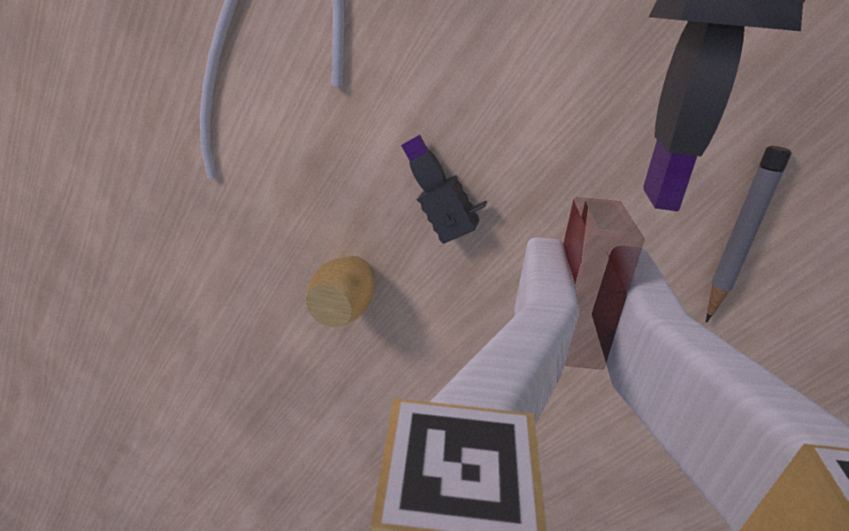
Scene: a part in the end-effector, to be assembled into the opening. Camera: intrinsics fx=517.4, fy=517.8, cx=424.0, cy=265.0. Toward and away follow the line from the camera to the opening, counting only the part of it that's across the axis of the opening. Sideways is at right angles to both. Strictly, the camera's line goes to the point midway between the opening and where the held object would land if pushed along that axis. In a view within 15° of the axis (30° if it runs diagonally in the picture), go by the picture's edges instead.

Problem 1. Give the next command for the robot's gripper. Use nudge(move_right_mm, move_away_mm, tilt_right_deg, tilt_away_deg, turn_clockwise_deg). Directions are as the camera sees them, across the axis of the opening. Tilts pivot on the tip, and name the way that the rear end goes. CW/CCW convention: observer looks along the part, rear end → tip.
nudge(-7.8, -4.3, 0, -3, -6)
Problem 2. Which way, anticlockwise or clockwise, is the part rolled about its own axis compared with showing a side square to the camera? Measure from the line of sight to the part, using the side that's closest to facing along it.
Anticlockwise
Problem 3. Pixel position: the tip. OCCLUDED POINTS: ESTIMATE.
(659, 200)
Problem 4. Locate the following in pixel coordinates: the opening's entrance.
(607, 215)
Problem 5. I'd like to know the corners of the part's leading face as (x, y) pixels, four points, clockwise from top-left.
(643, 189), (664, 192), (677, 211), (654, 208)
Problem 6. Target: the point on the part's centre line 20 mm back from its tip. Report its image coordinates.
(695, 83)
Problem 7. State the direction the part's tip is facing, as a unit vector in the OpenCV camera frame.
[-0.08, 0.88, 0.46]
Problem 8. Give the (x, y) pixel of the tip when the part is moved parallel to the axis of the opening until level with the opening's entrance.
(654, 216)
